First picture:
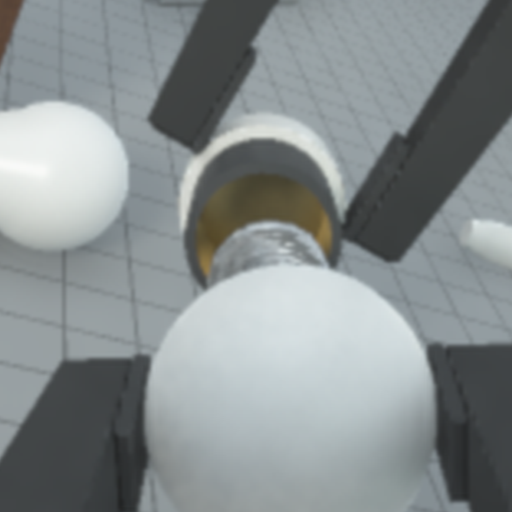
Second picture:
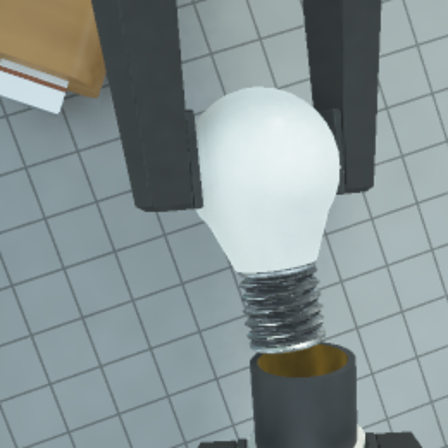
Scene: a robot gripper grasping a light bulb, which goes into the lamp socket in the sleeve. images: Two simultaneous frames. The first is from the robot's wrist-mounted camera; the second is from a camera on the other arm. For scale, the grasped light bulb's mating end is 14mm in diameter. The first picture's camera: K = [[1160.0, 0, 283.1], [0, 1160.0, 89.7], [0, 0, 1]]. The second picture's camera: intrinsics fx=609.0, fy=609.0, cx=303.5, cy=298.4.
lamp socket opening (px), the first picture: x=263, y=239
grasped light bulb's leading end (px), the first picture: x=269, y=276
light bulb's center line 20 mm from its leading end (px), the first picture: x=282, y=359
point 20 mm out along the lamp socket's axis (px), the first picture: x=264, y=295
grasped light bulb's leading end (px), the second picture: x=288, y=342
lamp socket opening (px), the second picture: x=302, y=359
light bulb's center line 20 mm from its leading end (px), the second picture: x=271, y=228
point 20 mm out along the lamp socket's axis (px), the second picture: x=297, y=244
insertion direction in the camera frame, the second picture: [0.04, 0.96, 0.27]
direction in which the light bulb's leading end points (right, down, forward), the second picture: [0.14, 0.97, 0.21]
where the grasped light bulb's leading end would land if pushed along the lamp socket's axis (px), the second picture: x=288, y=354
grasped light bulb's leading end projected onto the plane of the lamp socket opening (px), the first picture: x=268, y=271

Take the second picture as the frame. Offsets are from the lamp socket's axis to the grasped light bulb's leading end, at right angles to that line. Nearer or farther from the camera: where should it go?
nearer

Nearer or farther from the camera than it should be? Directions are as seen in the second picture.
farther

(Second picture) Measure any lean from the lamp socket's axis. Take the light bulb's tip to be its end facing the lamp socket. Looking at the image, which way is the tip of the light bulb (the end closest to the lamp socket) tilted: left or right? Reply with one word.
right

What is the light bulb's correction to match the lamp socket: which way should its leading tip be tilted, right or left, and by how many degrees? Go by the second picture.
Left, 5.4 degrees

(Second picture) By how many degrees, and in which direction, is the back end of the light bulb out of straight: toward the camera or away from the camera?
3.5°, away from the camera

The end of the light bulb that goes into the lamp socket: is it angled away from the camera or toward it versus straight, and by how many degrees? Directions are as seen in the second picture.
Toward the camera, 3.5°
